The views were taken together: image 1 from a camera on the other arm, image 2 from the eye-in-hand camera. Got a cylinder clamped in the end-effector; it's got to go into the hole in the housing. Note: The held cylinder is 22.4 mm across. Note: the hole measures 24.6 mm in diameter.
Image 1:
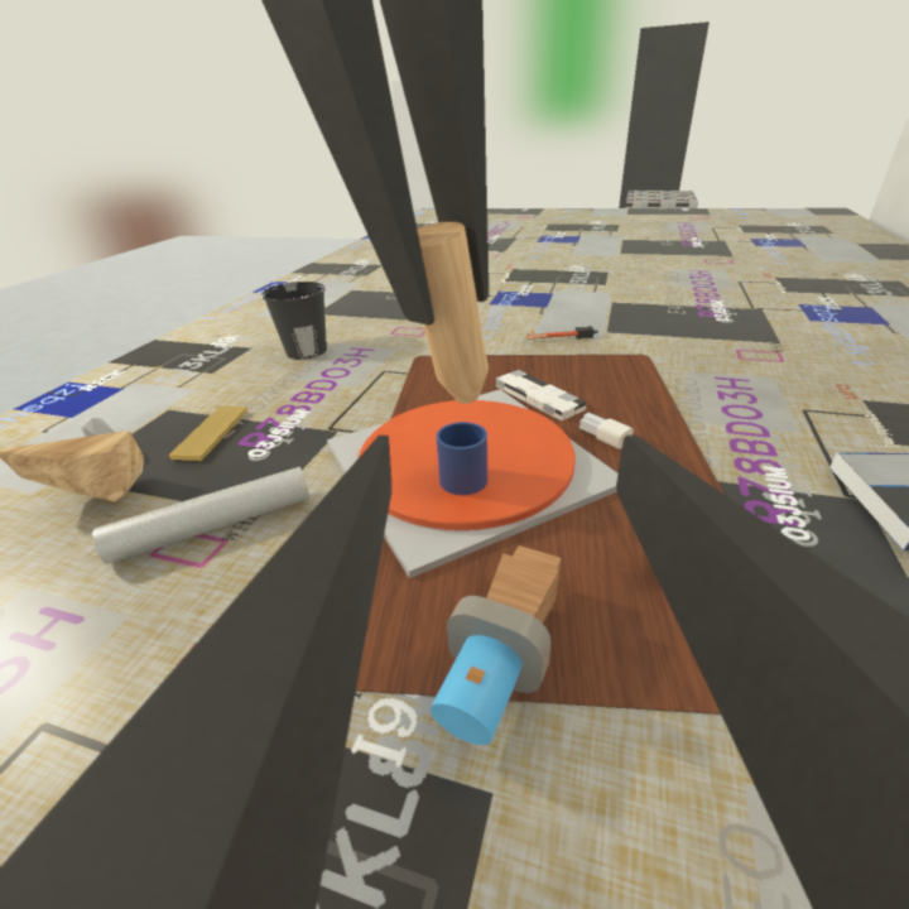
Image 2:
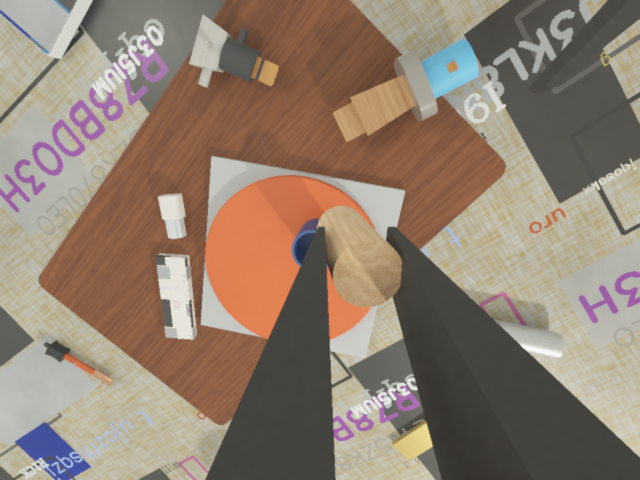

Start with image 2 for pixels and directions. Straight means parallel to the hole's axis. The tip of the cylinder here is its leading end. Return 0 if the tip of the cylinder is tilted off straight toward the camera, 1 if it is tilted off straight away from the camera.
1
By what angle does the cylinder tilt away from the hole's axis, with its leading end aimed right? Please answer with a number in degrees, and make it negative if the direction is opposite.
-10.4
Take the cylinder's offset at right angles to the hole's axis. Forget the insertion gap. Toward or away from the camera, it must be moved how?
Away from the camera
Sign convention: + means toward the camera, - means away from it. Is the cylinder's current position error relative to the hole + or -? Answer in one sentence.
The error is +.
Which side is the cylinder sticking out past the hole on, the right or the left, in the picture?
right
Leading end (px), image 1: (467, 396)
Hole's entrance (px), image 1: (461, 434)
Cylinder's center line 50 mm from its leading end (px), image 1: (445, 291)
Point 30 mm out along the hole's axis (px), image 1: (459, 385)
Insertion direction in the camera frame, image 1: [0.05, 0.83, 0.56]
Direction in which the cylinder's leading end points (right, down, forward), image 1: [0.19, 0.73, 0.66]
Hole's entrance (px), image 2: (312, 251)
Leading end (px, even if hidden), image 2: (336, 222)
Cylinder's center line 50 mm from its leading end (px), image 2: (355, 253)
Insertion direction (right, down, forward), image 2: [0.11, -0.30, 0.95]
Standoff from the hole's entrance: 41 mm
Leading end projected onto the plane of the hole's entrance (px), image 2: (341, 206)
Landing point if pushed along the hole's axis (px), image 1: (470, 471)
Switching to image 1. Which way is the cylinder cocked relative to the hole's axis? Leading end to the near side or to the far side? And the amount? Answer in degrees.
Far side, 8.1°
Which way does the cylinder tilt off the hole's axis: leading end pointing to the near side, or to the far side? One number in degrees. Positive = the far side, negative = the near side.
8.1
